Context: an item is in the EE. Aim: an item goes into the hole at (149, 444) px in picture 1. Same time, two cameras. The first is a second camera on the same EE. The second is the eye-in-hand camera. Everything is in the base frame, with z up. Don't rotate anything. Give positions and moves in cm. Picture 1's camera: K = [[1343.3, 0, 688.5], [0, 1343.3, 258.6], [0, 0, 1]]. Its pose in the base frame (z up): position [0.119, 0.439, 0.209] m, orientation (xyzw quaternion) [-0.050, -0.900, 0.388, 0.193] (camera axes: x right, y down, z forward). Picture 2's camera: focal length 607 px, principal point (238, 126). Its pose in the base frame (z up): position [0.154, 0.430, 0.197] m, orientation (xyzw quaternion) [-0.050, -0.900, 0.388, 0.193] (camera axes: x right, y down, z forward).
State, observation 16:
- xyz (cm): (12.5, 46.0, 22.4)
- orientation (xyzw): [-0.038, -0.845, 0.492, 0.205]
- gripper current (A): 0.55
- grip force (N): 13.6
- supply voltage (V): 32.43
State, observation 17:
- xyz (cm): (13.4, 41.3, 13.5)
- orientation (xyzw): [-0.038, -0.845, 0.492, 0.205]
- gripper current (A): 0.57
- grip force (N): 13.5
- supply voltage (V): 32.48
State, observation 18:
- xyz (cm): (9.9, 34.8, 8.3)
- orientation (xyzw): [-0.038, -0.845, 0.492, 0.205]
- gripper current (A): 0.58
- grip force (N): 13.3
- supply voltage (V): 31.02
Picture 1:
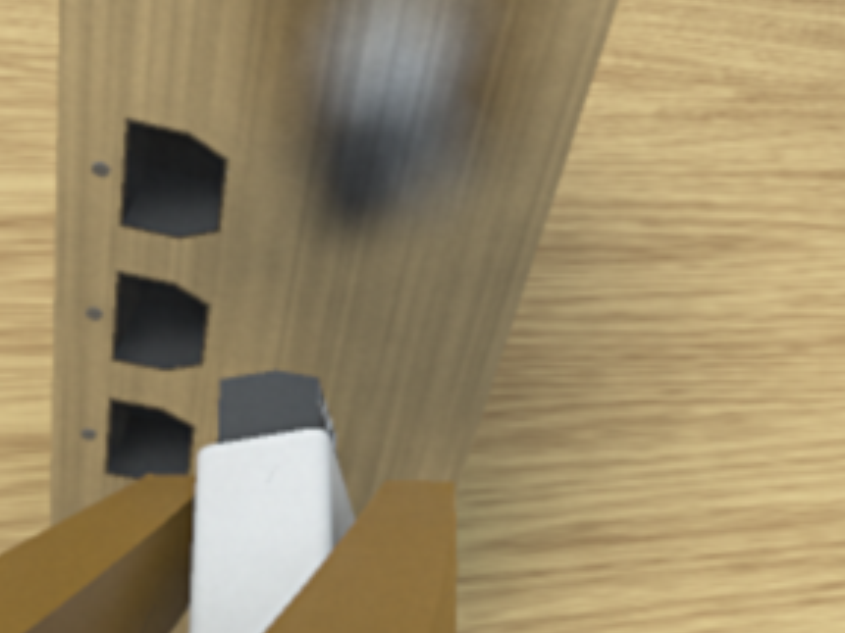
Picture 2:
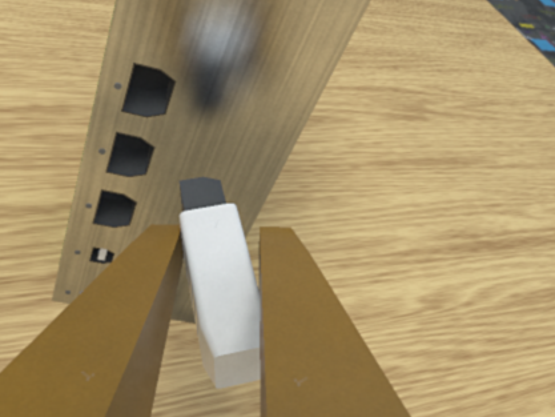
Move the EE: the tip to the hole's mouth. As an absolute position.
(11.2, 32.4, 4.7)
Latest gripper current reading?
0.58 A
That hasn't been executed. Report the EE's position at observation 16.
(12.5, 46.0, 22.4)
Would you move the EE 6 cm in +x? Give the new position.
(15.9, 34.8, 8.3)
